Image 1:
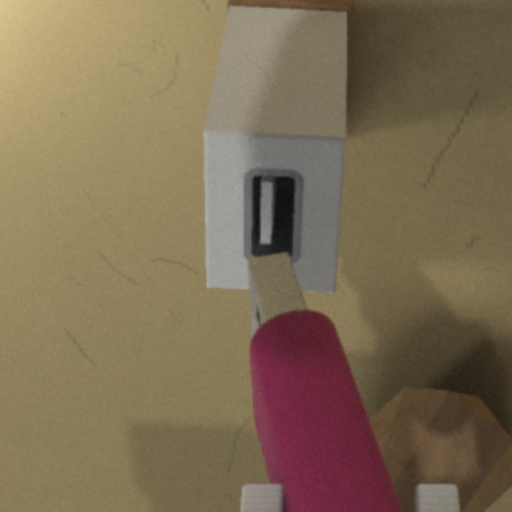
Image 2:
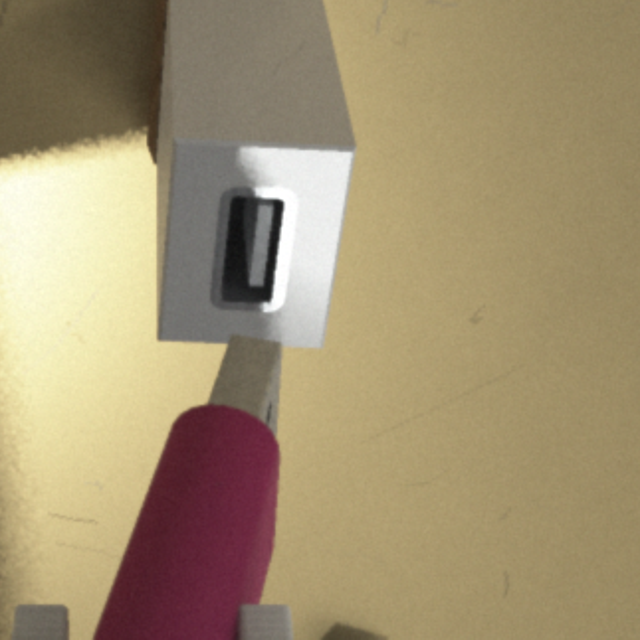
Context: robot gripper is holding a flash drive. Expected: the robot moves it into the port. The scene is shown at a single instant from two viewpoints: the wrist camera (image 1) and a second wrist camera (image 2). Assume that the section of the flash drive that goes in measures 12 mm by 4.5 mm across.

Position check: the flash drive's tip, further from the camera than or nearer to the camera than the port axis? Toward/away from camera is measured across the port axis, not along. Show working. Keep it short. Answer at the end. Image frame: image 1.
Image 1: tip at (269, 295), port at (272, 217)
Image 2: tip at (254, 389), port at (252, 250)
Let g be the gap along the axis, d the offset away from image 1's camera, and s the offset to the right in image 1
s ≈ 0.5 mm
In image 1 it looks 8.6 mm out along the axis: 0.61 g + 0.79 d = 8.6
In image 2 it looks 12.1 mm out along the axis: 0.6 g - 0.78 d - 0.18 s = 12.1
Solving: g = 17.2 mm, d = -2.4 mm
So: nearer
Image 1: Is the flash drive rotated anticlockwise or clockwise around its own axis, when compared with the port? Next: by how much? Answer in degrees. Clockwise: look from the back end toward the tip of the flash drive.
anticlockwise, 3°
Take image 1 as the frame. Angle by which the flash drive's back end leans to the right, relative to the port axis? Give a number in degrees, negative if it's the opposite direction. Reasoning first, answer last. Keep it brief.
Tip at (269, 295)
20 mm back along its center line: (311, 433)
If it were straight, that would be at (256, 436)
The difference has a component of 54.5 px to the right
At about 10.51 px/mm, that's 54.5 / 10.51 = 5.2 mm
Its back end leans asin(5.2 / 20) = 15° that way, so its tip points to the left
So: 15
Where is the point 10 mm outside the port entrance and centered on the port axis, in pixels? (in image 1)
(267, 269)
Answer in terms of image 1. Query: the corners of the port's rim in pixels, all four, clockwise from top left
(252, 174), (295, 176), (292, 258), (251, 256)
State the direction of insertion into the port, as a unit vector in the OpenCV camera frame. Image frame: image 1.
[0.00, -0.55, 0.84]
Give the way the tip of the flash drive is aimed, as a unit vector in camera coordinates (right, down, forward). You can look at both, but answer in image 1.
[-0.26, -0.54, 0.80]
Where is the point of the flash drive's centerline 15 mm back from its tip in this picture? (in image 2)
(216, 513)
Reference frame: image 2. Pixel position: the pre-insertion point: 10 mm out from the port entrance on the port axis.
(258, 316)
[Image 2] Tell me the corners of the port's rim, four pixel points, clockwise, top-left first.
(231, 195), (286, 197), (272, 303), (219, 301)
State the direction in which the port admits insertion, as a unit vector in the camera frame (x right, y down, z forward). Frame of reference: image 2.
[0.00, -0.55, 0.84]
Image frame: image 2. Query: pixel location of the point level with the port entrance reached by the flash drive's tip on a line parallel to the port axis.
(243, 269)
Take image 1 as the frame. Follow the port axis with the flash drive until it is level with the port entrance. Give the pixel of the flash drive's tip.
(278, 202)
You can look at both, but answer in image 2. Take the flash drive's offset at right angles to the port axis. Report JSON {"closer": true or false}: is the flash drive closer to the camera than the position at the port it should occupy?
{"closer": false}
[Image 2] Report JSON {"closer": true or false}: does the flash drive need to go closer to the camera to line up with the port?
{"closer": true}
